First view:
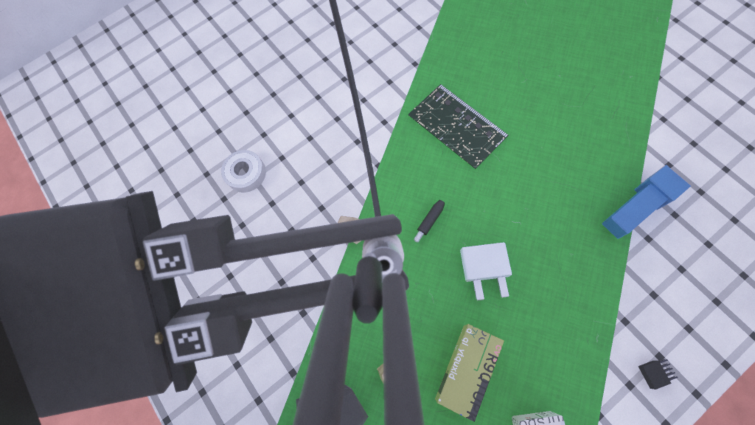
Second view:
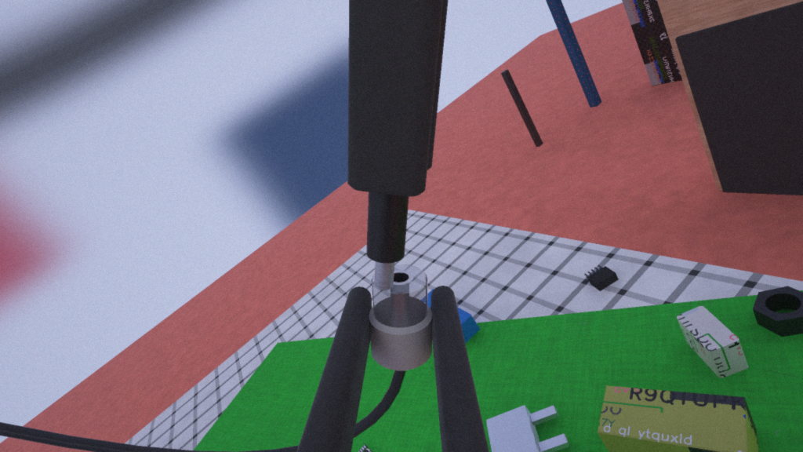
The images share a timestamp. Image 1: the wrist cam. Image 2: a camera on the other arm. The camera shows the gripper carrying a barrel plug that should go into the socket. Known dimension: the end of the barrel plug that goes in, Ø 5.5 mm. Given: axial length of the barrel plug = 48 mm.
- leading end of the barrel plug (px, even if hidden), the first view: (369, 257)
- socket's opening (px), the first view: (383, 265)
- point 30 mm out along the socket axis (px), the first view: (386, 291)
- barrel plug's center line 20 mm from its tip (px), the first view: (368, 277)
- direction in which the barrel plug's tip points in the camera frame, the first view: [0.00, -0.27, 0.96]
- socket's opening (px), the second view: (399, 277)
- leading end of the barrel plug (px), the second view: (383, 286)
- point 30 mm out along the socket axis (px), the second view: (396, 182)
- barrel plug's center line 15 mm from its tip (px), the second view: (386, 240)
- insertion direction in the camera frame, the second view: [0.03, 0.91, 0.40]
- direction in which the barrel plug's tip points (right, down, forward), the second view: [-0.06, 0.90, 0.43]
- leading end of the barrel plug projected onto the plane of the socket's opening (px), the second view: (383, 287)
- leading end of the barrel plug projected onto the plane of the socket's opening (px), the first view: (369, 257)

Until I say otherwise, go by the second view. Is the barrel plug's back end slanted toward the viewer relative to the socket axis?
yes

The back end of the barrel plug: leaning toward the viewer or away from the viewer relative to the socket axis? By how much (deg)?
2° toward

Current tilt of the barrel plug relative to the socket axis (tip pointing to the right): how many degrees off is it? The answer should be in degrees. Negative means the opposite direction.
-5

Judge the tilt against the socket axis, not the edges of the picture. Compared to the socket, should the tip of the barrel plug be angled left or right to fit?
Right.

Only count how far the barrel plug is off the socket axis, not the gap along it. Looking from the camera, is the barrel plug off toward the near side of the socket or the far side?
Near side

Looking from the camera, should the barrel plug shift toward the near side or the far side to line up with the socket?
Far side
